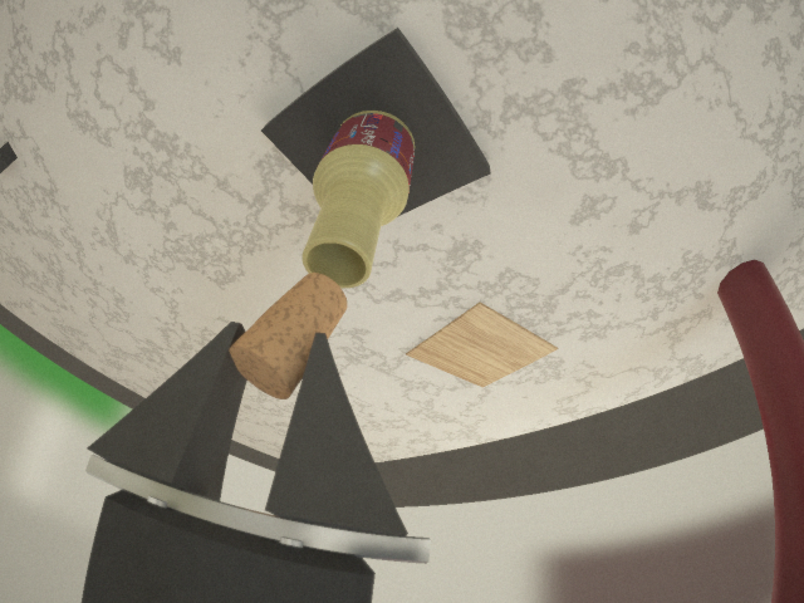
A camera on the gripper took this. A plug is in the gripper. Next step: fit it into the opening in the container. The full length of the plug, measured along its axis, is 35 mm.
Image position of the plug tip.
(324, 294)
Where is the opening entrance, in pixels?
(336, 265)
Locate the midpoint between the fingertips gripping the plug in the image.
(283, 342)
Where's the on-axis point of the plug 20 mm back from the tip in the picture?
(288, 337)
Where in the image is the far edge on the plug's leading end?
(319, 310)
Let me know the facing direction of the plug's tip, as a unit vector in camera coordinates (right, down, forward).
[0.40, -0.63, 0.67]
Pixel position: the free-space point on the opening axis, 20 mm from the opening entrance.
(322, 312)
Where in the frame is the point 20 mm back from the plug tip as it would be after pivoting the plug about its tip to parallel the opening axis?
(309, 347)
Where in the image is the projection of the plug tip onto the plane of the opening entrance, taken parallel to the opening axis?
(332, 266)
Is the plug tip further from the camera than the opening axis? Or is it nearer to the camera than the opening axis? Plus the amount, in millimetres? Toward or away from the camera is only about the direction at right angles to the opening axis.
0.7 mm further
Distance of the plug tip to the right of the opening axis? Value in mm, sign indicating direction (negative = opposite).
-1.0
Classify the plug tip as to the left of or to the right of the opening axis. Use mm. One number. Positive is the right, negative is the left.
-1.0
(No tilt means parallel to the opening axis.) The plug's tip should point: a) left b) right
a
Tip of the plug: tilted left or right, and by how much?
Right by 19.4°
